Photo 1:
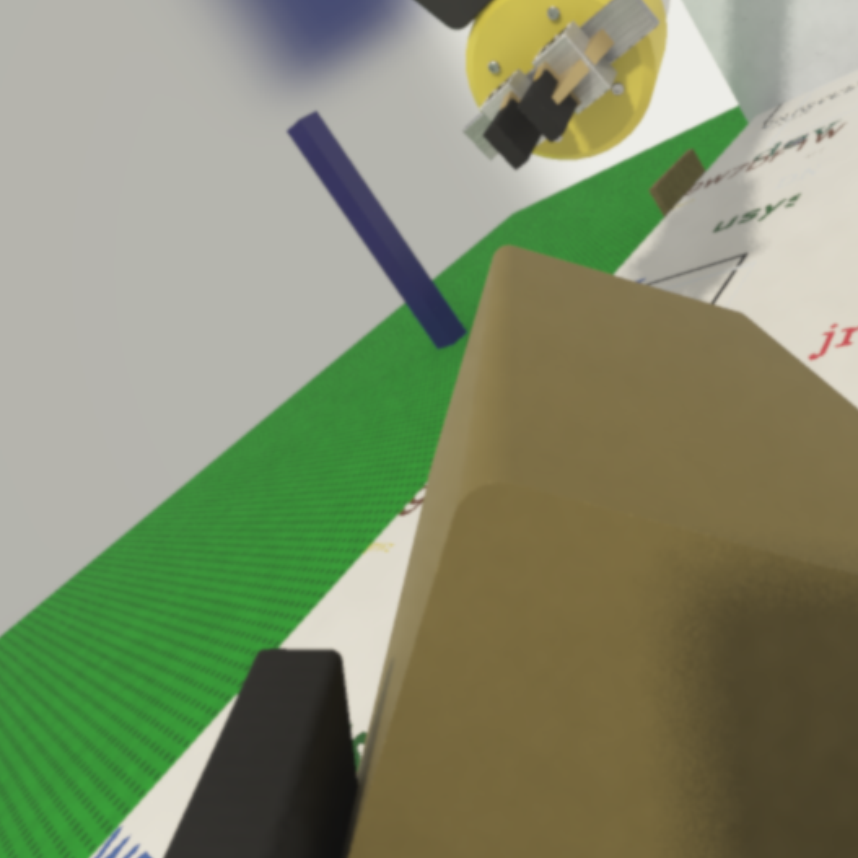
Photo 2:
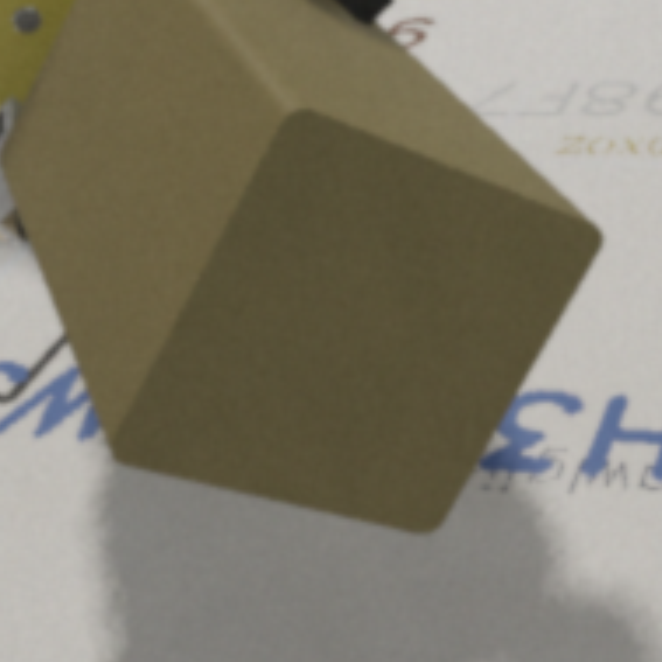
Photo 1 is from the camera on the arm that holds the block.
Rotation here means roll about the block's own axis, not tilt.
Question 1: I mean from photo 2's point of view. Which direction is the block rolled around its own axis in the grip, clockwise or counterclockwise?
Counterclockwise
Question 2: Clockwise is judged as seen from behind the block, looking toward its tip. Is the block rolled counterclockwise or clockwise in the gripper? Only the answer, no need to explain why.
Clockwise
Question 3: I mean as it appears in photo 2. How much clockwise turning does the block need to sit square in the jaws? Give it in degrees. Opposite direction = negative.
17
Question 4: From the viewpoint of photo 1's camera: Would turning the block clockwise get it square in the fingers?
No
